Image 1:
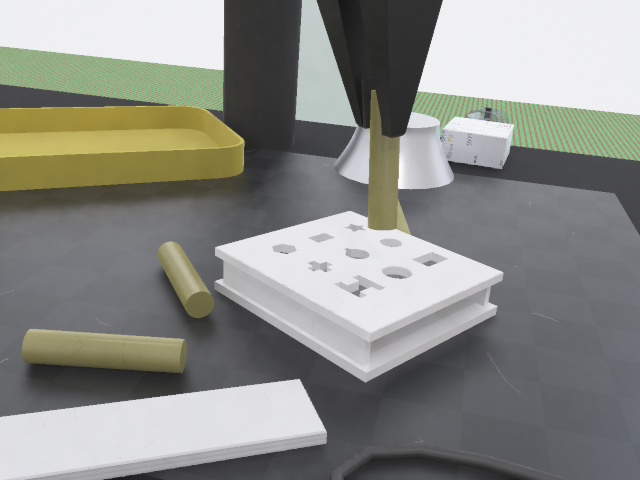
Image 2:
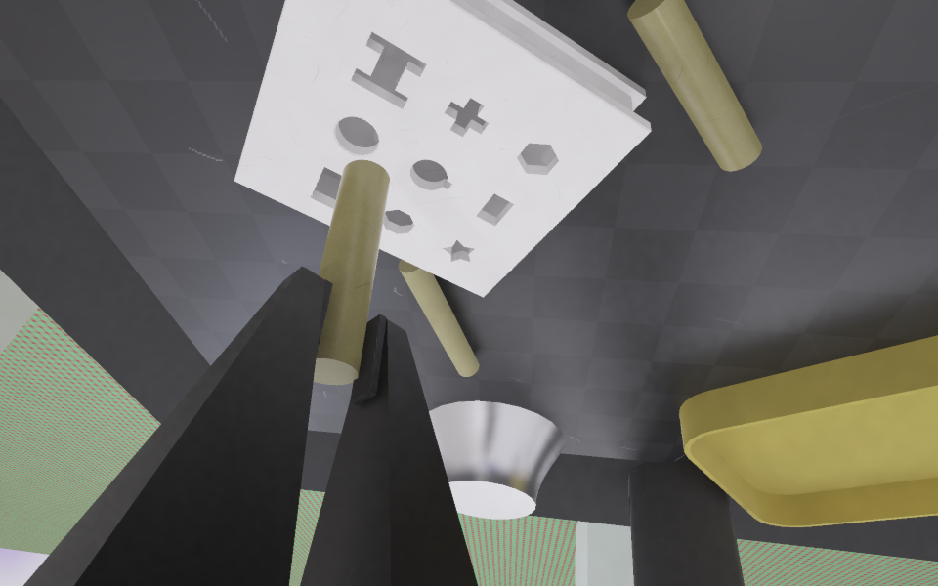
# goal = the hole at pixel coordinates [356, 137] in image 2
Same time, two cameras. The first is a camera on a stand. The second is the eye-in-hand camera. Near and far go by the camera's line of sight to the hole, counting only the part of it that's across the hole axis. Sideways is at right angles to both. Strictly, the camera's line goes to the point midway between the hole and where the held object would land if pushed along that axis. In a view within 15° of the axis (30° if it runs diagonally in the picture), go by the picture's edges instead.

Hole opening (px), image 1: (396, 271)
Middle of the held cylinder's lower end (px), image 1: (382, 227)
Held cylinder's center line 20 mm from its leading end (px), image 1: (383, 178)
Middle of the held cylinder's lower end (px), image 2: (366, 177)
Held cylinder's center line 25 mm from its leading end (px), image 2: (350, 256)
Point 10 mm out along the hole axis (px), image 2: (346, 159)
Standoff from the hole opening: 19.1 mm
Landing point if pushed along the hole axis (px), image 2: (383, 133)
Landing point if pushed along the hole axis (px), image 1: (377, 270)
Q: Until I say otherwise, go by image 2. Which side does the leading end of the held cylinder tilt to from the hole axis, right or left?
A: Left
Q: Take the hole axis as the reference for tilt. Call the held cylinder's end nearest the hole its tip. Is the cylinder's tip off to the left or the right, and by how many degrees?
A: The left, 7°
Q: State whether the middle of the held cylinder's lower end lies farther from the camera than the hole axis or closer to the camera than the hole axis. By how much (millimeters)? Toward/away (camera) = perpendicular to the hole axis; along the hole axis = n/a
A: 5.1 mm closer
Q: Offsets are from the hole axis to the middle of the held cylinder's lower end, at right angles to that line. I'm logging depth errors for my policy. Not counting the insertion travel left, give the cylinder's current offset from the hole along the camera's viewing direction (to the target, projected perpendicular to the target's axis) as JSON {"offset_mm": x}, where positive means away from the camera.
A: {"offset_mm": -5.1}
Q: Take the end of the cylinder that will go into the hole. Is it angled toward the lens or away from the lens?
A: Toward the lens
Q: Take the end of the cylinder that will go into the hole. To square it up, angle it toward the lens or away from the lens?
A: Away from the lens
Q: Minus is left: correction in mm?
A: -6.2 mm
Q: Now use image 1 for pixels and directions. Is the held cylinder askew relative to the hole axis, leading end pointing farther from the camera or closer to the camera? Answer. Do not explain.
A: Closer
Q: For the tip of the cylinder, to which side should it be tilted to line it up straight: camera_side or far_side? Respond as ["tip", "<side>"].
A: ["tip", "far_side"]
